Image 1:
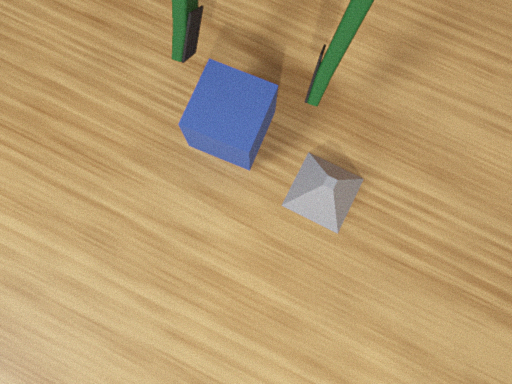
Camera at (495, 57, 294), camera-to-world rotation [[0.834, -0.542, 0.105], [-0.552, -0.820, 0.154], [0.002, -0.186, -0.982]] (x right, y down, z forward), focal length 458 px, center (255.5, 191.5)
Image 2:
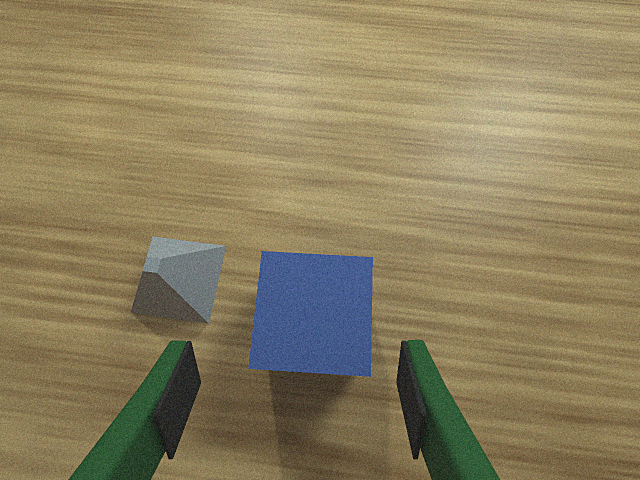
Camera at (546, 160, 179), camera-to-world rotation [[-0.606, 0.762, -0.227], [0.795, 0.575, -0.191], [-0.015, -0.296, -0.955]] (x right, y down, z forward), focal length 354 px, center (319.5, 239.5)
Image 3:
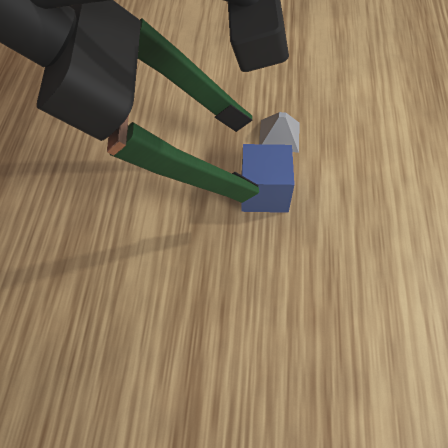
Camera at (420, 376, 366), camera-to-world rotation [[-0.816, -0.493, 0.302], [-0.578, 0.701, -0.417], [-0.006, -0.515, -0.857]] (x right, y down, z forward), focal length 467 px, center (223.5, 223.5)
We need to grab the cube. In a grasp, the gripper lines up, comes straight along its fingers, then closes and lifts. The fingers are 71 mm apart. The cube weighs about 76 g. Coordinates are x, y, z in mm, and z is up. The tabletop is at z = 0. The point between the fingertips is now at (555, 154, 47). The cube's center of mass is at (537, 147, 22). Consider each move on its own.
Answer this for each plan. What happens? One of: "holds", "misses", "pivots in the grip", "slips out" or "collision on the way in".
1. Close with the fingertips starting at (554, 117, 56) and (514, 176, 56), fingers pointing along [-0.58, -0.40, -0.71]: misses
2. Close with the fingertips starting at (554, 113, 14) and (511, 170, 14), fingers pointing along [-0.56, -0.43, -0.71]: holds
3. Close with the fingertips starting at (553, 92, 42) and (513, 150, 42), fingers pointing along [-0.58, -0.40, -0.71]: collision on the way in
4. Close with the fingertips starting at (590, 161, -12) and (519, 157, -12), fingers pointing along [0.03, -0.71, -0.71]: collision on the way in
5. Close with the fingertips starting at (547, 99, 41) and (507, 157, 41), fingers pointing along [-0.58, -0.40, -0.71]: holds
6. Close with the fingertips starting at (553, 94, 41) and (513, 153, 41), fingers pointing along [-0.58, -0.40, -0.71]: collision on the way in
